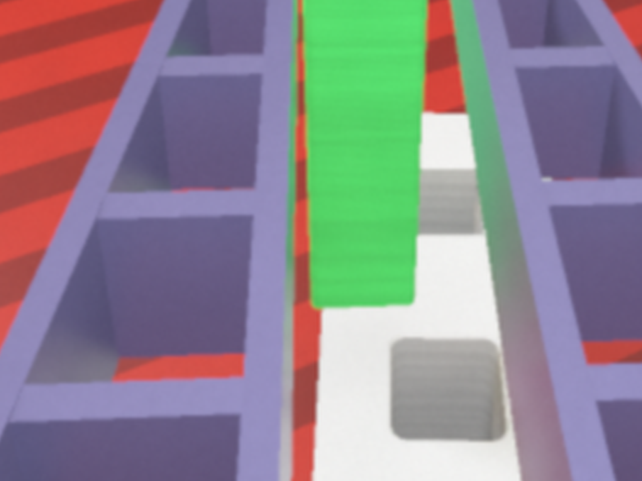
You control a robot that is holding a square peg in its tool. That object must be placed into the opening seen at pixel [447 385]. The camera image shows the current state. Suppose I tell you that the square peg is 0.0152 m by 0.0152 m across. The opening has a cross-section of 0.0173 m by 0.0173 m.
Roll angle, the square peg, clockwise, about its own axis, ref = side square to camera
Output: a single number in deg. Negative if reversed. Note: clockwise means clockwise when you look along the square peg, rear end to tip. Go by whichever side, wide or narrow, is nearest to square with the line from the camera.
-2

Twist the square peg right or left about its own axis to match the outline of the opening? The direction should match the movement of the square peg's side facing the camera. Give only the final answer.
Left

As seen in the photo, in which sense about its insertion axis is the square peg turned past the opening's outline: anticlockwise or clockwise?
anticlockwise

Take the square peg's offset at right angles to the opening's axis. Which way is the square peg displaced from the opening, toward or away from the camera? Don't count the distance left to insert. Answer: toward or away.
away

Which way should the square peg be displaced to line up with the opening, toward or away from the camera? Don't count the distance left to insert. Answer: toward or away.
toward

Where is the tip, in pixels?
(361, 264)

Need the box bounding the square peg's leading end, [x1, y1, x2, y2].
[311, 222, 416, 309]

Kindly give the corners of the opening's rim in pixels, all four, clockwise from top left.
(390, 335), (498, 336), (508, 440), (391, 438)

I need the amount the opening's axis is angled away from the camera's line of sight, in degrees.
35°

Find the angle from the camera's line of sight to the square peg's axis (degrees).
39°

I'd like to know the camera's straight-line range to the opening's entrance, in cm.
20.0 cm

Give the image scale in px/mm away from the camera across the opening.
6.0

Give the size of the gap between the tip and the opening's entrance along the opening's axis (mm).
20 mm

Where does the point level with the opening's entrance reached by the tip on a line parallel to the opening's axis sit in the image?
(361, 349)
